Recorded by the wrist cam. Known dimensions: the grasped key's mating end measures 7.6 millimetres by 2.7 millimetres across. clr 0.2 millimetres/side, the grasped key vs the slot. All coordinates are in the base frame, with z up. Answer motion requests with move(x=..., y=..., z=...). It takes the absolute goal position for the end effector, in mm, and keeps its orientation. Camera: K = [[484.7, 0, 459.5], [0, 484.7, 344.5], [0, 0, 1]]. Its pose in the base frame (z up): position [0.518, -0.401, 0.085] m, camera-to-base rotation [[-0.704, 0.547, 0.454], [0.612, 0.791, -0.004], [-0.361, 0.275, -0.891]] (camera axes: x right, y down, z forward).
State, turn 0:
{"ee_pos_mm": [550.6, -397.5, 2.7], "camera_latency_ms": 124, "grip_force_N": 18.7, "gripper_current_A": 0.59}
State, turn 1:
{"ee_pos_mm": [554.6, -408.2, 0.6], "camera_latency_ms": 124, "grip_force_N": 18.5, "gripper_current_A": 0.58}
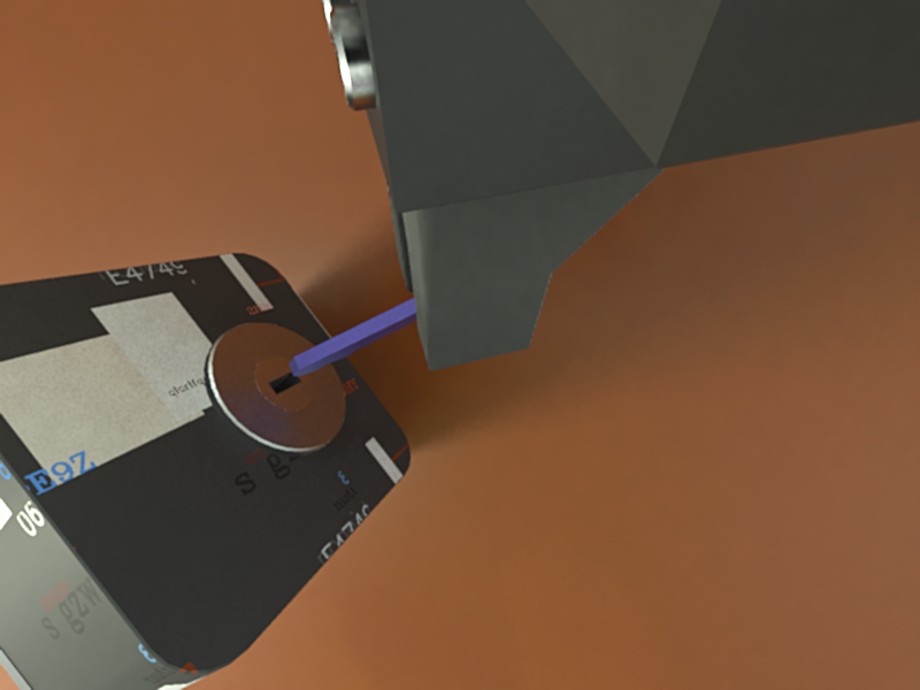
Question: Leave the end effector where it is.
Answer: move(x=554.6, y=-408.2, z=0.6)
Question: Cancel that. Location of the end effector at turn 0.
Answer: [550.6, -397.5, 2.7]
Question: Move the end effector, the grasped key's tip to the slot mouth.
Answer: move(x=561.9, y=-408.3, z=-2.5)
